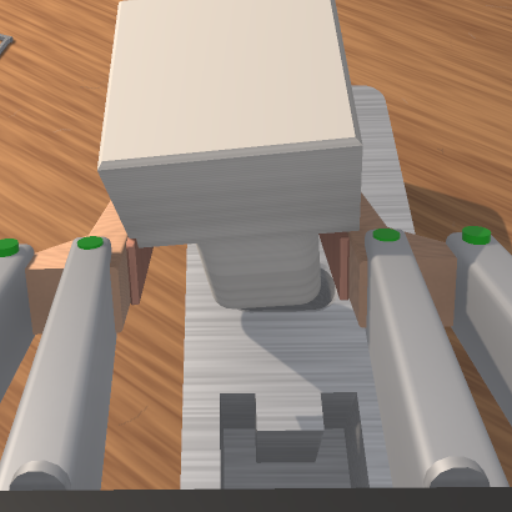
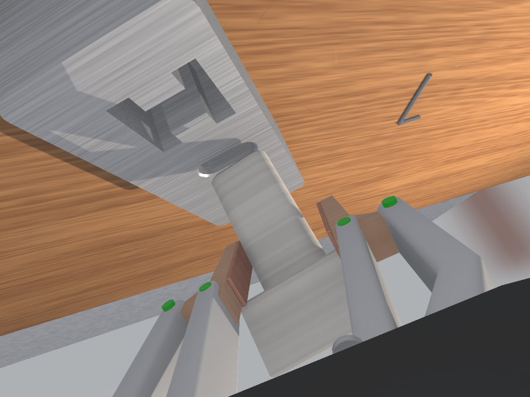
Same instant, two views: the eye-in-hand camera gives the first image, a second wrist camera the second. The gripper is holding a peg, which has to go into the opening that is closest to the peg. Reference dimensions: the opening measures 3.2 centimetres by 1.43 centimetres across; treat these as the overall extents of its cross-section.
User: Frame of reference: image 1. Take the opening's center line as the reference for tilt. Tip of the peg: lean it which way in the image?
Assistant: Left

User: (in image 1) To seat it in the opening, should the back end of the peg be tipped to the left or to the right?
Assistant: right

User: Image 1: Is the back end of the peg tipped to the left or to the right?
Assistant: left

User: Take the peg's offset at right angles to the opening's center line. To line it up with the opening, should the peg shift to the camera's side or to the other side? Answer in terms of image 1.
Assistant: the other side

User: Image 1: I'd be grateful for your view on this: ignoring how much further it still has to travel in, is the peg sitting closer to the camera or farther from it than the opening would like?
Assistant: closer

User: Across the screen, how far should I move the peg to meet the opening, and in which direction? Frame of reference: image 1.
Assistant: 4.1 mm to the right

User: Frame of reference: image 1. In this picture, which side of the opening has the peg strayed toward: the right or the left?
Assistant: It has strayed toward the left.

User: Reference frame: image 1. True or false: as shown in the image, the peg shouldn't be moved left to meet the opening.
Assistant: True
